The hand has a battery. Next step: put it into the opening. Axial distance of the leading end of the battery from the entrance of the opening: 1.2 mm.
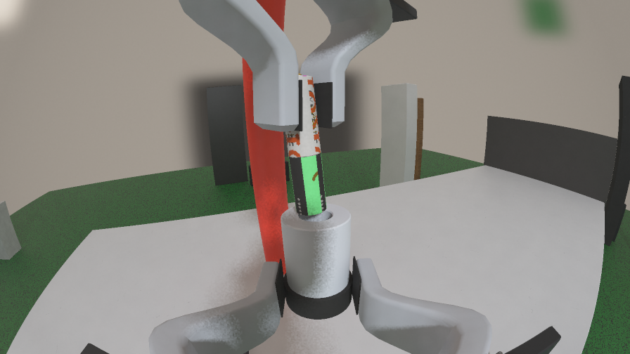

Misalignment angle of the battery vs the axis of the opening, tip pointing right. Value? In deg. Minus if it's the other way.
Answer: 4
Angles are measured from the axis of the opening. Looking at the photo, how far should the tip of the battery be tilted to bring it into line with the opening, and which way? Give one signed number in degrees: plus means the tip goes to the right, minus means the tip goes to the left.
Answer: -4°
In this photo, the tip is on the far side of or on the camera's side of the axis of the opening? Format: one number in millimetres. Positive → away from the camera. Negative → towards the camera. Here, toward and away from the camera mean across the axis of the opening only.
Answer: 1
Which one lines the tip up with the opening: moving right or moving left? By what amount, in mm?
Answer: right, 1 mm
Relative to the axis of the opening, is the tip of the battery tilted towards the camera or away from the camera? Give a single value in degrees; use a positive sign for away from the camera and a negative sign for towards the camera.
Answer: 1
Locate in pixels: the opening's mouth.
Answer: (315, 214)
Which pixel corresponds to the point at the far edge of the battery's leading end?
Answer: (311, 204)
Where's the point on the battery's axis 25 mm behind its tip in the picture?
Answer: (302, 137)
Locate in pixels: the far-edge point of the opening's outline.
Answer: (315, 208)
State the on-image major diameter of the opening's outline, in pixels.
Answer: 33 px
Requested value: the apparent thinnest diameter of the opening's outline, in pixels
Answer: 13 px
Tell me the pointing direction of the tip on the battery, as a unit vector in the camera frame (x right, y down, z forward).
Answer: [0.11, 0.96, 0.26]
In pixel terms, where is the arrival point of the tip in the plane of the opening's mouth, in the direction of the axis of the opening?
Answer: (311, 213)
